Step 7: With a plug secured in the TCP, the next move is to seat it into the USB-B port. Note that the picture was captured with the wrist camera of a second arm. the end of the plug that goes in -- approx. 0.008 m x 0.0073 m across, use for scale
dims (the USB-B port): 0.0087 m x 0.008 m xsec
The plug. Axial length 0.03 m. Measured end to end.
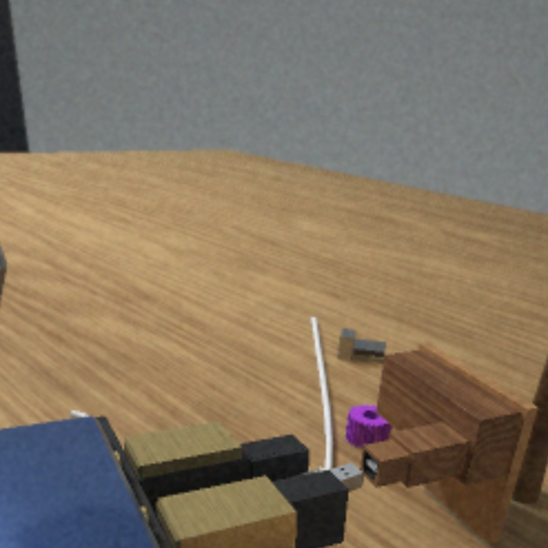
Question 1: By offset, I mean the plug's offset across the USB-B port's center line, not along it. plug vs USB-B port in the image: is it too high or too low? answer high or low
low
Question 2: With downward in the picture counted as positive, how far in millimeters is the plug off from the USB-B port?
+2 mm
